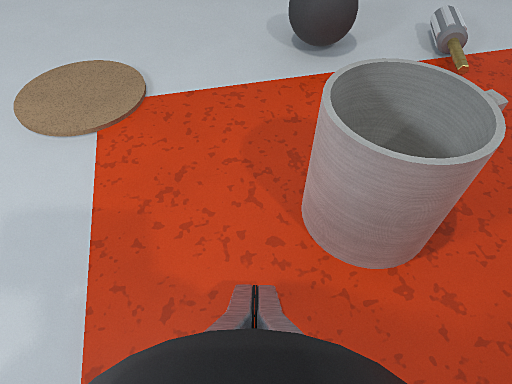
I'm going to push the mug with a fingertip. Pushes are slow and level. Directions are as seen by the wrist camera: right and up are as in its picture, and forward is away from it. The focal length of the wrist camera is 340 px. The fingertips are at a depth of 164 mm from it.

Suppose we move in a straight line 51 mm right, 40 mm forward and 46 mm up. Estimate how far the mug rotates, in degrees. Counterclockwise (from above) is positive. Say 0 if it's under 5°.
-12
